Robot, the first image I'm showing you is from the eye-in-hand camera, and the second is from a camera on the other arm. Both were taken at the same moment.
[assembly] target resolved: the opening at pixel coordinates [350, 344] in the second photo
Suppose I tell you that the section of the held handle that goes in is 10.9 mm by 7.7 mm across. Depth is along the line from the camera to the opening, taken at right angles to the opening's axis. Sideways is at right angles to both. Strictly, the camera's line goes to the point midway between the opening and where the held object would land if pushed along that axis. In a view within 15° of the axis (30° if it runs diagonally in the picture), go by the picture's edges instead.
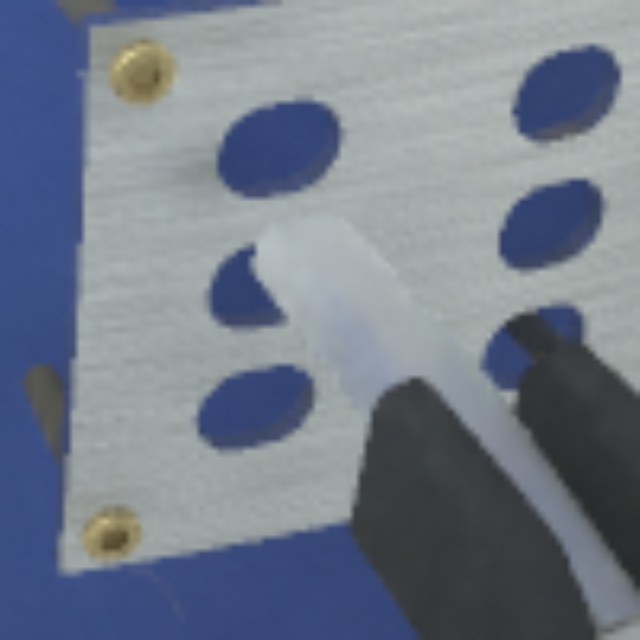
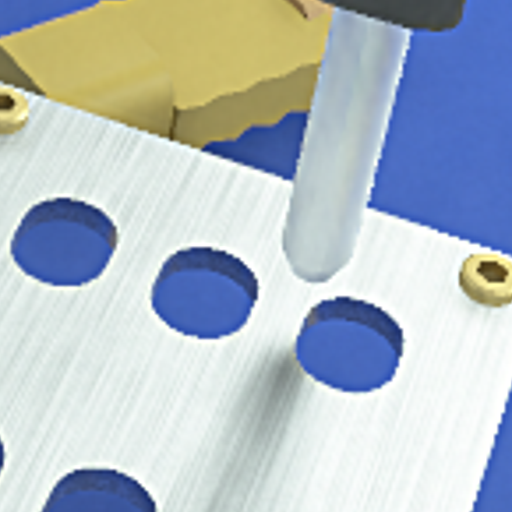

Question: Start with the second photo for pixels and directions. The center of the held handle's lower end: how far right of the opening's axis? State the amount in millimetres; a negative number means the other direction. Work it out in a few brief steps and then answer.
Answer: Leading end at [313, 261], opening at [350, 344]
Gap along the axis ≈ 8.2 mm
Pushed straight in, it lands at [300, 315]
Its miss has a component of 54.9 px left
Scale that way ≈ 9.46 px/mm
Offset = 54.9 / 9.46 = 5.8 mm
Answer: -5.8
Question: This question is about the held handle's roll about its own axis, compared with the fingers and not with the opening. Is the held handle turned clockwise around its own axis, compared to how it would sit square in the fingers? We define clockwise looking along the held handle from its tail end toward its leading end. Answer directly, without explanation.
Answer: no
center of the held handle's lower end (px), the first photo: [289, 234]
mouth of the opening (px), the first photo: [280, 149]
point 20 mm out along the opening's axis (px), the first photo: [353, 228]
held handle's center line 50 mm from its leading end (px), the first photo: [505, 491]
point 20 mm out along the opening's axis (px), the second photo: [384, 211]
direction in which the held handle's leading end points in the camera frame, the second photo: [-0.05, 0.80, 0.60]
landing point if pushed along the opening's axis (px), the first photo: [262, 202]
